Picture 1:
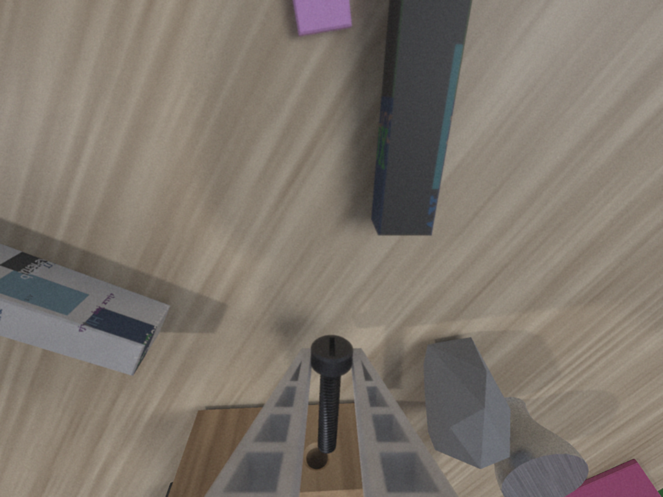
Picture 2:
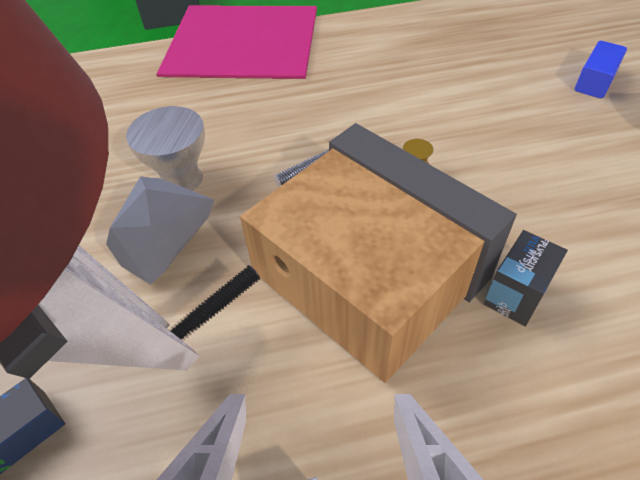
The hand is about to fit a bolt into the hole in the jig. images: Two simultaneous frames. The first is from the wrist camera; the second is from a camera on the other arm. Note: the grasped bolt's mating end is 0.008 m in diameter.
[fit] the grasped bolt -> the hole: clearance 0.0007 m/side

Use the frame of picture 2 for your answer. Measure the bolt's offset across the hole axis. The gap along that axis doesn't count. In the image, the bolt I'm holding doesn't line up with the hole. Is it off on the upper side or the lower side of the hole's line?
upper

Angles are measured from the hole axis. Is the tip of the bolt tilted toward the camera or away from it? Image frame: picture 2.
toward

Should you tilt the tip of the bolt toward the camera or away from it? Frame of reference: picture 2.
away

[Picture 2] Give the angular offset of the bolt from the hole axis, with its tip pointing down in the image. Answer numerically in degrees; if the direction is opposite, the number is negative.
0
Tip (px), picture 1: (326, 445)
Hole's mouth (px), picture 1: (317, 456)
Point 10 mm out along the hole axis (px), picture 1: (316, 441)
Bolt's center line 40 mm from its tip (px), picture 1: (331, 368)
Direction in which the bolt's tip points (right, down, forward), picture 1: [-0.04, 0.93, 0.37]
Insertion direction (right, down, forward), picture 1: [0.00, 0.90, 0.44]
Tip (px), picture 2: (254, 272)
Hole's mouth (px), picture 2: (280, 266)
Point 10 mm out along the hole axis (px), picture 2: (262, 280)
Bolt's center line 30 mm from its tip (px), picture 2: (194, 320)
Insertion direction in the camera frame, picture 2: [0.70, -0.57, 0.43]
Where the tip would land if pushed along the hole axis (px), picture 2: (272, 257)
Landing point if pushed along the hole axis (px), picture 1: (327, 460)

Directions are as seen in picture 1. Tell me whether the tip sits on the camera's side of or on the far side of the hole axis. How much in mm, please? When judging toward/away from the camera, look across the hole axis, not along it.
Camera's side, 2 mm

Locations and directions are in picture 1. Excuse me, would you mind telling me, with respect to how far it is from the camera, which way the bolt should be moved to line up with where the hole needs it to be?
Farther from the camera
